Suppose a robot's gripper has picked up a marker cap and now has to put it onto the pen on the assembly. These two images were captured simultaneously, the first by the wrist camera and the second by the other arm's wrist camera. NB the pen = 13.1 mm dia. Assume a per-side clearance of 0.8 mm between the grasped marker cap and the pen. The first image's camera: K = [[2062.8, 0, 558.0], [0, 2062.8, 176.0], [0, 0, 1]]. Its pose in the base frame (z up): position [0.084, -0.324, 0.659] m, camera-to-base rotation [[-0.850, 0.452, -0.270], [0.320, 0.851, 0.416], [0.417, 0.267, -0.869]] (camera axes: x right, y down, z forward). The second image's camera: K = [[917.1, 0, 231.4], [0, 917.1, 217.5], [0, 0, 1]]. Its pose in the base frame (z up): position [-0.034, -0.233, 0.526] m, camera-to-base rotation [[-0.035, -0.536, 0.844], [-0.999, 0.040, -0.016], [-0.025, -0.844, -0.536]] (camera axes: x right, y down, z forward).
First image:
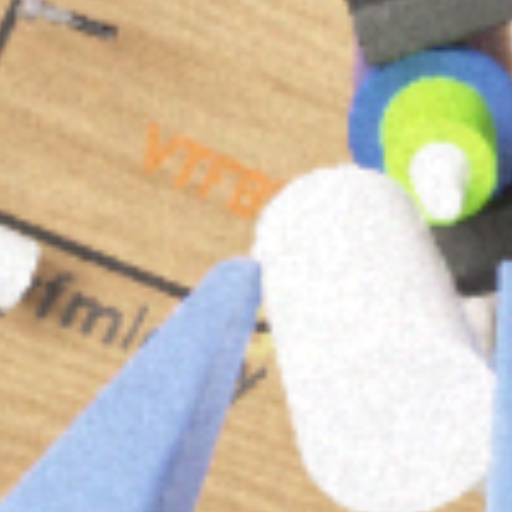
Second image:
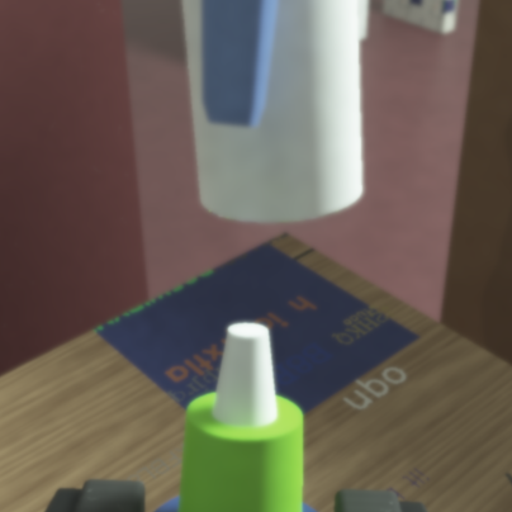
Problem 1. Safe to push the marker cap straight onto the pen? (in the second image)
Not yet. Swing the marker cap's rear end 6 deg to the right and 8 deg away from the viewer, pivoting on its leading end. Shift the marker cap 2.7 mm to the left and 9.8 mm toward the viewer. Then push it straight on.
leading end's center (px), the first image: [341, 246]
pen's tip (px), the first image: [442, 201]
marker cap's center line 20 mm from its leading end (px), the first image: [373, 340]
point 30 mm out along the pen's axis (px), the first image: [449, 318]
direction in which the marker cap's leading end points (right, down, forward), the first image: [-0.24, -0.39, 0.89]
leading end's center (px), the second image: [280, 195]
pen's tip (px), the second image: [248, 329]
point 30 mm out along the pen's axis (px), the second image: [261, 21]
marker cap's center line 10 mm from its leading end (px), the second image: [275, 103]
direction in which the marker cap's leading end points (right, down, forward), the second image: [0.07, 0.94, 0.34]
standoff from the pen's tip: 11.9 mm
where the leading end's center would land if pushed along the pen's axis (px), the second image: [275, 301]
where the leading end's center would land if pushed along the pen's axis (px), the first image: [344, 203]
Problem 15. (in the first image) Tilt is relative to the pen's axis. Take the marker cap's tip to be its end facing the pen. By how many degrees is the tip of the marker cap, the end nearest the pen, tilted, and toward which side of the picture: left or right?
10° to the left
